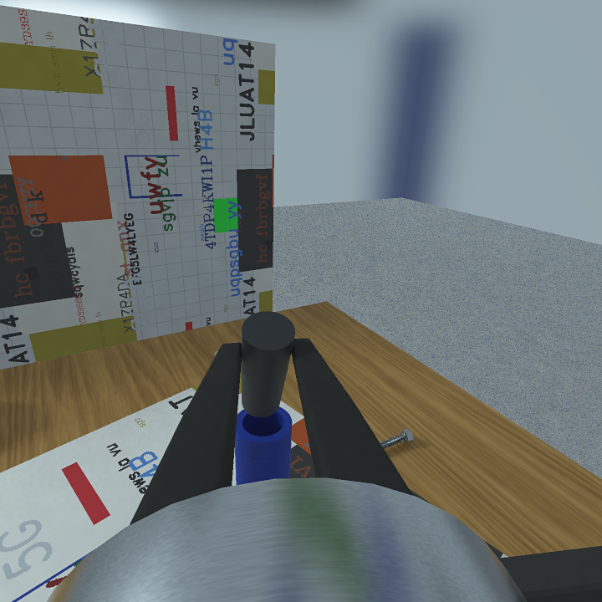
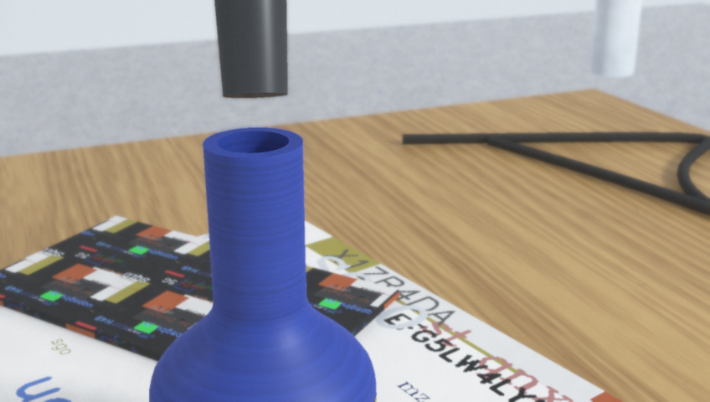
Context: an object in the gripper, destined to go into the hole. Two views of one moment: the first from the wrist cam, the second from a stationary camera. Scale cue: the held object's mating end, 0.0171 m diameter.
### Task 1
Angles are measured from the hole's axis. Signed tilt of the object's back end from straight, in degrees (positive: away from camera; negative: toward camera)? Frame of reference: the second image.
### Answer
+19°
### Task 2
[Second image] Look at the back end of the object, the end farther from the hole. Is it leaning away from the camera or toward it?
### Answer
Away
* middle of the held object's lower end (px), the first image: (260, 400)
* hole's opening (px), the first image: (263, 421)
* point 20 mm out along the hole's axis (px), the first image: (263, 381)
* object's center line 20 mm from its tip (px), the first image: (264, 370)
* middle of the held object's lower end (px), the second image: (255, 95)
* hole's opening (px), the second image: (253, 141)
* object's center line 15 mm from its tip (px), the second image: (252, 32)
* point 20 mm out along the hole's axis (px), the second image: (249, 60)
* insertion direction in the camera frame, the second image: [0.00, 0.93, 0.37]
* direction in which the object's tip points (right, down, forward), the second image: [0.05, 1.00, 0.05]
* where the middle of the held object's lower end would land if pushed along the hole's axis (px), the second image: (257, 140)
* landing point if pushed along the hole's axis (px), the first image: (260, 423)
